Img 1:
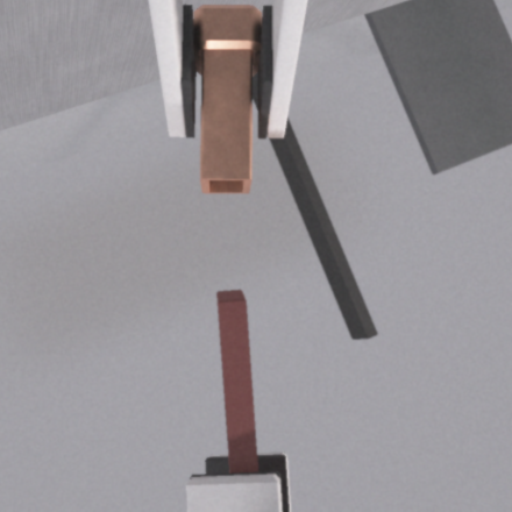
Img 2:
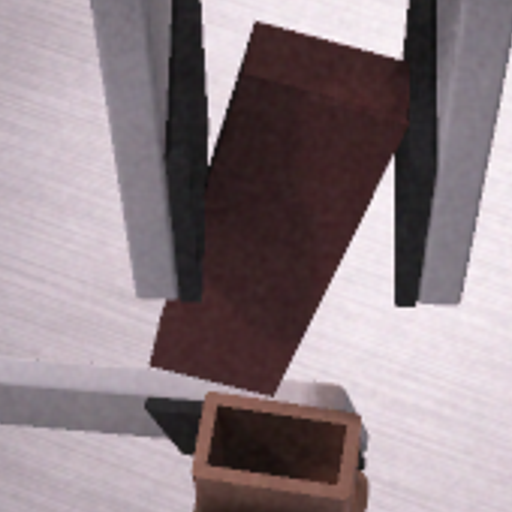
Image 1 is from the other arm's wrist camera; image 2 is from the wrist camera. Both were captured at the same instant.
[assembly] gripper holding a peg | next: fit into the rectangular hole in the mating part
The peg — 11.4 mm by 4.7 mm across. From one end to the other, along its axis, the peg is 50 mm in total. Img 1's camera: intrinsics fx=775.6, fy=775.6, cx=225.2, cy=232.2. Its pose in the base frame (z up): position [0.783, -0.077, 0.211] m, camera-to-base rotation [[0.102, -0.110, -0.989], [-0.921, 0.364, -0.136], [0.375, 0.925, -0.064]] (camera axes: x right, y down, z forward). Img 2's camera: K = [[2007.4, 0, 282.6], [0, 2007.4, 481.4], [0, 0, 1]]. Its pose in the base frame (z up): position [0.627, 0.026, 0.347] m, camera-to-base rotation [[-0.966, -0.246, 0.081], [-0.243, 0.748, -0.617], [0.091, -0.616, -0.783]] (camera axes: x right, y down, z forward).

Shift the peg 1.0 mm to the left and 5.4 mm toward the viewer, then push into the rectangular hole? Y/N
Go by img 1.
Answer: No. That move goes the wrong way. Tilt the peg's tail end 5 deg to the left and 11 deg toward the viewer, pivoting on its tip. Shift the peg 1.0 mm to the left and 5.4 mm away from the viewer. Then slide it straight in.
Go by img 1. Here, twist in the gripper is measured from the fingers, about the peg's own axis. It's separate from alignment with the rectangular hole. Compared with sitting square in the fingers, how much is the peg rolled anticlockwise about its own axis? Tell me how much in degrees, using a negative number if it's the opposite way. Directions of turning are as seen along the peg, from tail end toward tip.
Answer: -10
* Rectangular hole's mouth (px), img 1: [225, 186]
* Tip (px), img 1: [230, 294]
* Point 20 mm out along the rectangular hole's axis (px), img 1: [224, 296]
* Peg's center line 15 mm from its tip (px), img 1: [236, 380]
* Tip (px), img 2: [216, 359]
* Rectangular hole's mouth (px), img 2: [276, 445]
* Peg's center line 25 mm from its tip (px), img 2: [265, 237]
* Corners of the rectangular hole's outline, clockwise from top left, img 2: [217, 405], [347, 424], [337, 485], [206, 465]
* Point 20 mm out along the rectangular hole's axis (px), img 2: [274, 378]
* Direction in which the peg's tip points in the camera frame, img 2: [-0.18, 0.32, 0.93]
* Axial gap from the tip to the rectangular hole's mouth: 19.8 mm
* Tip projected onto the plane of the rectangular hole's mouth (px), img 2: [224, 426]
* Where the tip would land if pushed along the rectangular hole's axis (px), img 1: [231, 181]
